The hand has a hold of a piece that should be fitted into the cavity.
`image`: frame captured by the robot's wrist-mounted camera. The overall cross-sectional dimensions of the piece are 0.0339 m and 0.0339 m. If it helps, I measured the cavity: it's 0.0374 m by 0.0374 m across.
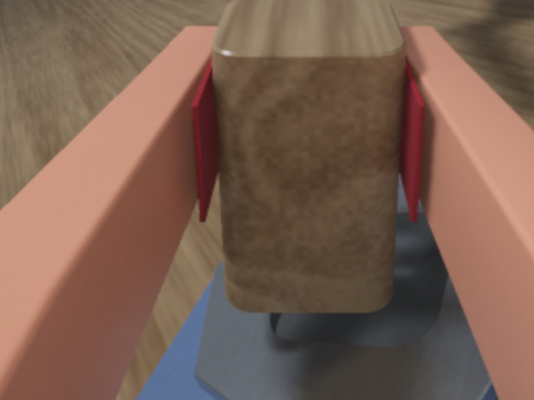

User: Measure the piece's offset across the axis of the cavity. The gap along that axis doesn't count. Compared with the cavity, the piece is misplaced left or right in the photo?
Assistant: Left
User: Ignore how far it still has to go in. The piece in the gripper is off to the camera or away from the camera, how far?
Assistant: Away from the camera, 3.9 mm.
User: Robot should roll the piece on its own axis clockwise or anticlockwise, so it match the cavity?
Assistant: clockwise
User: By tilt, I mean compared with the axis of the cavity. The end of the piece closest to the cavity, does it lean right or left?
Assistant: It leans left.
